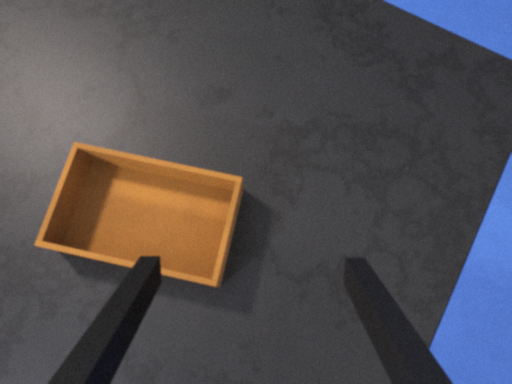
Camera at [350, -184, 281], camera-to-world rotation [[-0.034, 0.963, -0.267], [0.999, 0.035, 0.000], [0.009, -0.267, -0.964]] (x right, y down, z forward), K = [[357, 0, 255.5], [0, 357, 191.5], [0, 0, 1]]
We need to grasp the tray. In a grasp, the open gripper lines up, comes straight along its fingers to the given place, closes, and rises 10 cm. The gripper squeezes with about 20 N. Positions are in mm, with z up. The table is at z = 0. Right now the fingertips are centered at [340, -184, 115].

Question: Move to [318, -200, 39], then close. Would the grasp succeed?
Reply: No

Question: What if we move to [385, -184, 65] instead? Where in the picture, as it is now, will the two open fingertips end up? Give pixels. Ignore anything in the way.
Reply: [175, 355] and [324, 355]

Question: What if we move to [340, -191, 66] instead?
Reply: [171, 272] and [312, 273]

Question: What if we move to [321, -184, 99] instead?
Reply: [173, 232] and [334, 233]

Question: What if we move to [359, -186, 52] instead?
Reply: [180, 304] and [315, 305]

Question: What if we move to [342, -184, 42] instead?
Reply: [189, 278] and [316, 278]

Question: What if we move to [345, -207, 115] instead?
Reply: [110, 276] and [293, 277]

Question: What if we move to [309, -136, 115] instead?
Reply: [268, 205] and [441, 206]

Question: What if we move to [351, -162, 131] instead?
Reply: [203, 294] and [408, 295]
